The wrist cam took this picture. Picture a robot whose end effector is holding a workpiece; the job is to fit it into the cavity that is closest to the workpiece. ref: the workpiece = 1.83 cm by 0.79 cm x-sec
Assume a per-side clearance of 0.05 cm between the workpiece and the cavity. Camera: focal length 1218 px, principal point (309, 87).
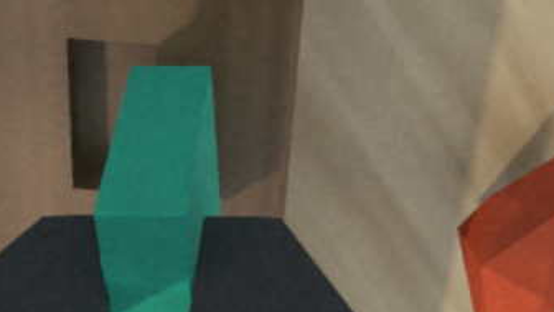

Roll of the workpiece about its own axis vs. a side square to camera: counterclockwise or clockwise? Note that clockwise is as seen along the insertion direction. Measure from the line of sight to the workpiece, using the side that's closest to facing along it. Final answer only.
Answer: Counterclockwise
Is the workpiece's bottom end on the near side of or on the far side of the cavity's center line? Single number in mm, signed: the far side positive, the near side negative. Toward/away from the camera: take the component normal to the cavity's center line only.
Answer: 0
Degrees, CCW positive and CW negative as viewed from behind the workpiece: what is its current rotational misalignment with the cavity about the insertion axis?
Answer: 5°
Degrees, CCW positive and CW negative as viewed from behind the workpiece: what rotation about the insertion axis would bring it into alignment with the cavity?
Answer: -5°
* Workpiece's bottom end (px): (178, 138)
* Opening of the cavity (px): (112, 119)
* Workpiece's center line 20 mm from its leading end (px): (152, 272)
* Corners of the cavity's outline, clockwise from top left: (66, 37), (155, 45), (154, 194), (72, 188)
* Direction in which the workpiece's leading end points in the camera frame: [0.03, -0.57, 0.82]
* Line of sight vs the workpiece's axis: 38°
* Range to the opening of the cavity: 12.7 cm
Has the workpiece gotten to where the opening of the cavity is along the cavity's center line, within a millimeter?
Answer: Yes
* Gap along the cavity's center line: 1 mm
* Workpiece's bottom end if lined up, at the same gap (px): (111, 122)
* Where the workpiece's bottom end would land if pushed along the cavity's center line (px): (178, 135)
